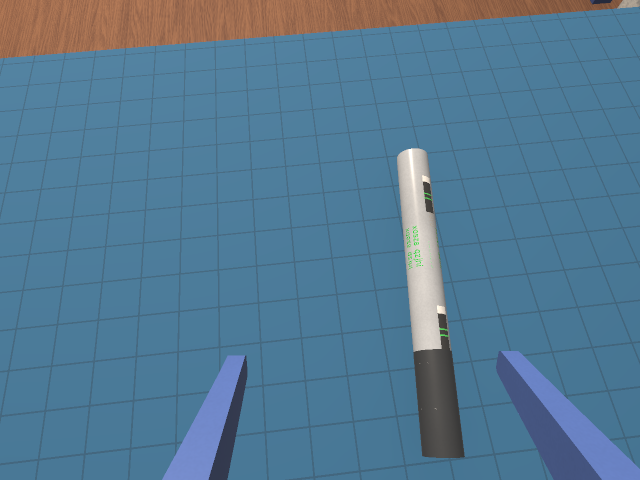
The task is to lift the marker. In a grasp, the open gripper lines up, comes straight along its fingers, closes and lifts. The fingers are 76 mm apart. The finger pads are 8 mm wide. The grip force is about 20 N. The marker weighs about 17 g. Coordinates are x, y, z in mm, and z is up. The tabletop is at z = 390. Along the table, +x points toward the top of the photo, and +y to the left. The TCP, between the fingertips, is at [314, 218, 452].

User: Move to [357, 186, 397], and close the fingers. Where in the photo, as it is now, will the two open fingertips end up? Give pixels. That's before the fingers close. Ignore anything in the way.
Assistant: [343, 282] and [506, 279]

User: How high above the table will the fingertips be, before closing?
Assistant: 7 mm

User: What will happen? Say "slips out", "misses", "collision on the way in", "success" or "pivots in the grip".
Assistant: success

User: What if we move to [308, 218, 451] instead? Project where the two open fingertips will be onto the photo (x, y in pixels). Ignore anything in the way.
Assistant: [245, 385] and [500, 381]

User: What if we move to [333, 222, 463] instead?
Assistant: [232, 291] and [487, 287]

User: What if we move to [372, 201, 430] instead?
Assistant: [308, 222] and [494, 220]

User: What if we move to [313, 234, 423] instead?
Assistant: [217, 376] and [425, 373]

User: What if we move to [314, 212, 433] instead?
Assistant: [275, 370] and [496, 366]

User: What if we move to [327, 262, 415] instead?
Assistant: [152, 339] and [344, 336]

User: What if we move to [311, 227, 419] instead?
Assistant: [238, 383] and [442, 380]

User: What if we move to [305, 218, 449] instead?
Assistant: [247, 394] and [499, 390]
